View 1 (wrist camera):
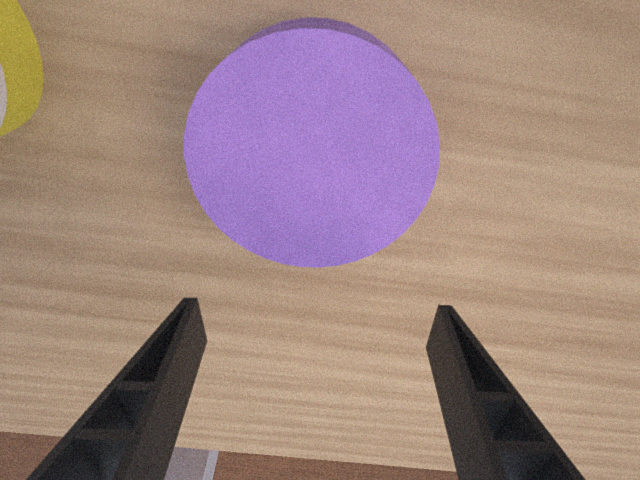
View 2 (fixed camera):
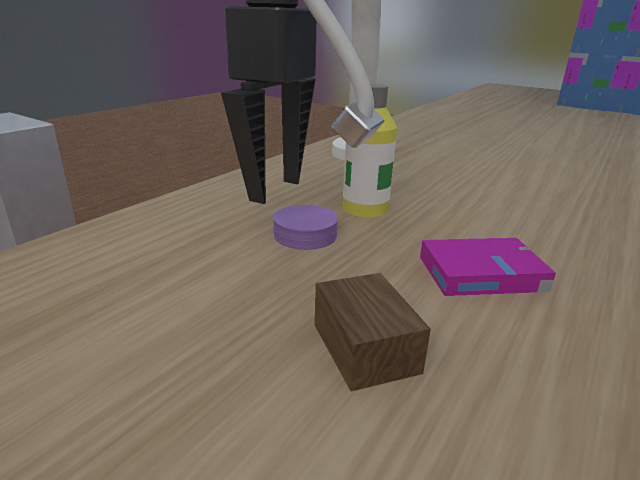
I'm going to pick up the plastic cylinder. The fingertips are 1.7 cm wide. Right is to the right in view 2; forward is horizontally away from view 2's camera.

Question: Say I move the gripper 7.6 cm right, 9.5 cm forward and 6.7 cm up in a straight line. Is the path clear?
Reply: Yes.
